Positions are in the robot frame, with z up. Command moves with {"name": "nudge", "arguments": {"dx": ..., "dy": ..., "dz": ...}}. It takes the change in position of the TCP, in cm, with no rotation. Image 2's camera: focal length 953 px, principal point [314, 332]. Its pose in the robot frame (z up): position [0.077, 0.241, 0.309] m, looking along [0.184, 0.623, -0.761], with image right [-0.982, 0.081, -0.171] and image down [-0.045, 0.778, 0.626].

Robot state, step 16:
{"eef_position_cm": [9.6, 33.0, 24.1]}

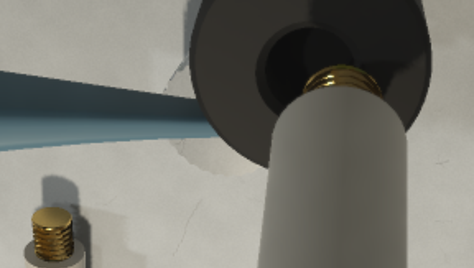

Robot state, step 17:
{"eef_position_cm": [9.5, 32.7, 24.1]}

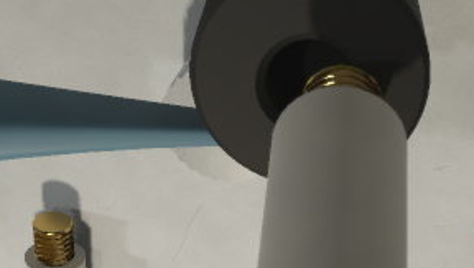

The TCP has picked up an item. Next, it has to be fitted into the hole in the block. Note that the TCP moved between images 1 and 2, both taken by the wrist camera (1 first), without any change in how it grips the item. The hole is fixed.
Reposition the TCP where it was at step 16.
{"name": "nudge", "arguments": {"dx": 0.1, "dy": 0.3, "dz": 0.0}}
